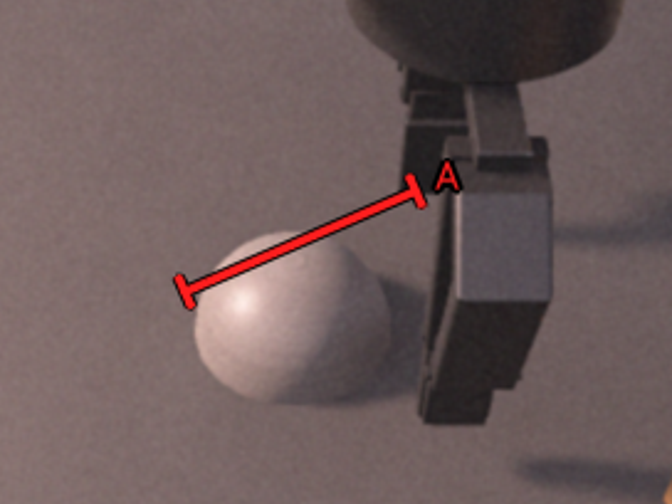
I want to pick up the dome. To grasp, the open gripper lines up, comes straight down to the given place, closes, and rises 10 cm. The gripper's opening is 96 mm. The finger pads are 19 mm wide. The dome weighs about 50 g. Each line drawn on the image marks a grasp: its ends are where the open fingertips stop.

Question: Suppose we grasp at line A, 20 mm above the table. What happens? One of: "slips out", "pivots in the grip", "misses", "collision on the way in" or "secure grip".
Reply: slips out
